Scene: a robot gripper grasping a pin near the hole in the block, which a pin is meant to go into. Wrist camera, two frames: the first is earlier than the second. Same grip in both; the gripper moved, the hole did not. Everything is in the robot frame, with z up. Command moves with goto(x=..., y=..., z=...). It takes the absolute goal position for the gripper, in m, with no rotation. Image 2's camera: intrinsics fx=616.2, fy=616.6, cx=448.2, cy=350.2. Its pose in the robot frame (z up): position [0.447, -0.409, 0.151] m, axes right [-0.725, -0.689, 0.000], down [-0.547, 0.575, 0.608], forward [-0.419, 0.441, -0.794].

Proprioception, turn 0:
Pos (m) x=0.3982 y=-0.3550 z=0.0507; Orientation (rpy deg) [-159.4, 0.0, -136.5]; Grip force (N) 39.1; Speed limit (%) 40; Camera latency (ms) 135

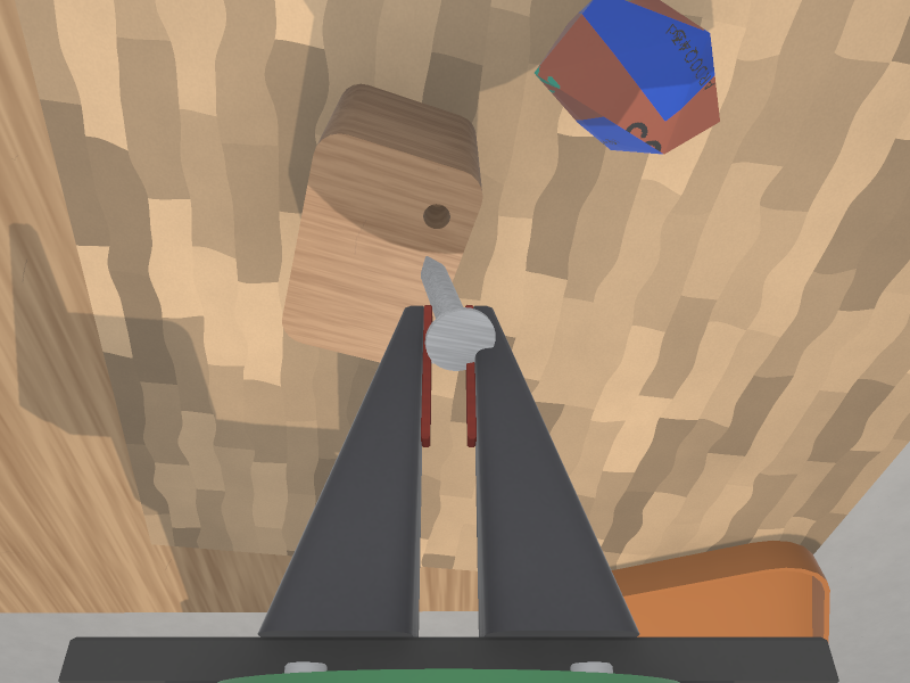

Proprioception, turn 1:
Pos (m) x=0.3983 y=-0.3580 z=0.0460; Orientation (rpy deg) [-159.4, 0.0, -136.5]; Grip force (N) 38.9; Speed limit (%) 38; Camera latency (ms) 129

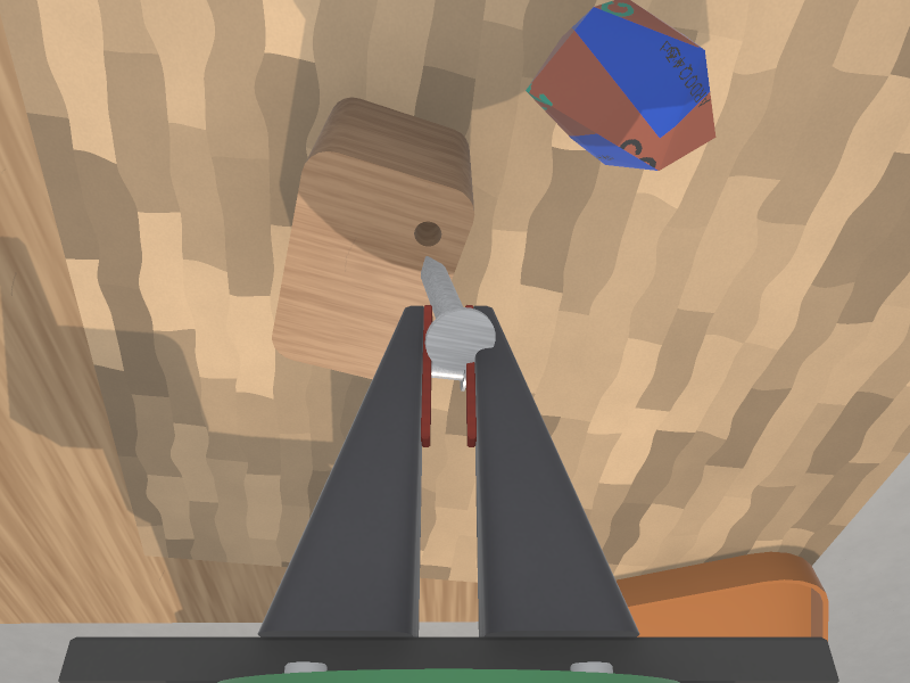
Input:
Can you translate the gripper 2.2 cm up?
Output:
goto(x=0.3983, y=-0.3580, z=0.0680)
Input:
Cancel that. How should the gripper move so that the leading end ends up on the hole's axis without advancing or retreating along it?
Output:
goto(x=0.4012, y=-0.3613, z=0.0460)
